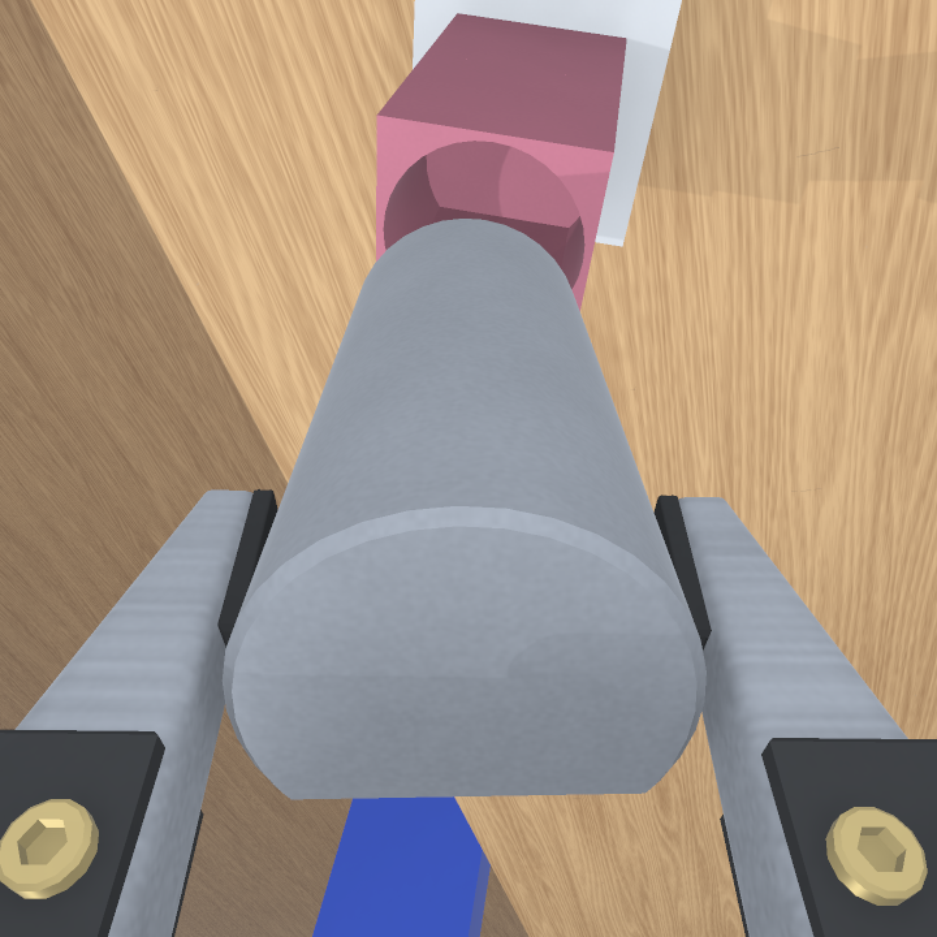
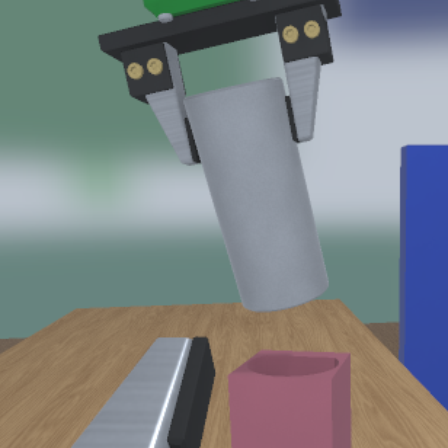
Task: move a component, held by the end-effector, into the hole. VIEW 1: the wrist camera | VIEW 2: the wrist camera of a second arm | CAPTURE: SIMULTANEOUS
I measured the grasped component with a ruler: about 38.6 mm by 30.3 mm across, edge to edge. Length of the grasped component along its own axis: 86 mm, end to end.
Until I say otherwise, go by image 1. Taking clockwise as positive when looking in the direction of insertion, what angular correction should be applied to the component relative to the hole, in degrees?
7°
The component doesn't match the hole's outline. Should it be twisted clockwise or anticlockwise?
clockwise
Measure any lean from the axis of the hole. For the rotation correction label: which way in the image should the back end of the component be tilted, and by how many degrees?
Left, 6°
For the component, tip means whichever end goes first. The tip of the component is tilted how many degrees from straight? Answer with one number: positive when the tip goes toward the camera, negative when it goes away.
-14°
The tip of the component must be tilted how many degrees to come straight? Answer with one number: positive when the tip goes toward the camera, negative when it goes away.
+14°
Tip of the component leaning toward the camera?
No
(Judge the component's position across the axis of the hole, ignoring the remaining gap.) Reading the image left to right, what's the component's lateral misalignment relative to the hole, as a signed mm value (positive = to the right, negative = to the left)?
+2 mm
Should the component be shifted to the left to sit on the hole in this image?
Yes
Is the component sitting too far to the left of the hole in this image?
No
